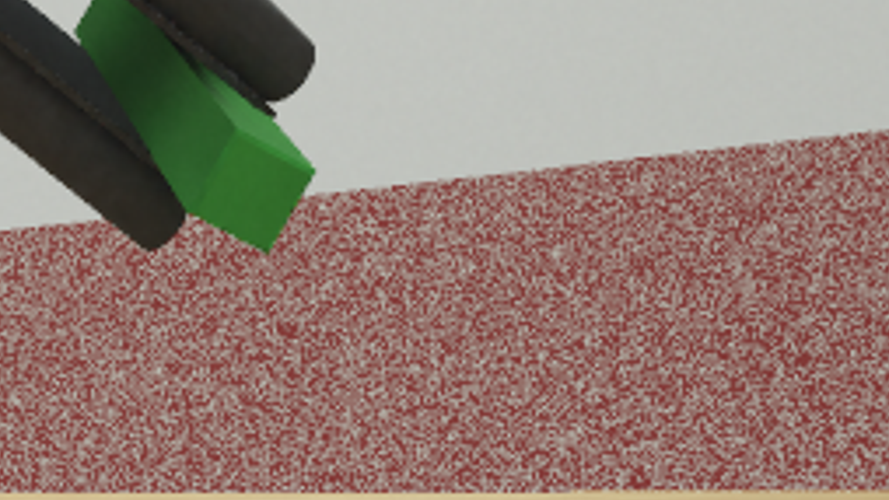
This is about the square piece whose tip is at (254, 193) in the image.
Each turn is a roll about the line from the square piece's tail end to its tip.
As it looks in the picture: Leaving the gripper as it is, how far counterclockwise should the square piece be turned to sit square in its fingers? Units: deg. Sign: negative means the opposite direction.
-11
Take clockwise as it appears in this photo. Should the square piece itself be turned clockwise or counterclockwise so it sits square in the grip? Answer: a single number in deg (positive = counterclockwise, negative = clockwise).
-11
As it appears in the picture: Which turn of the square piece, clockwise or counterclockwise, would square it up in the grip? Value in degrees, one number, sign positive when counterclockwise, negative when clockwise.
-11
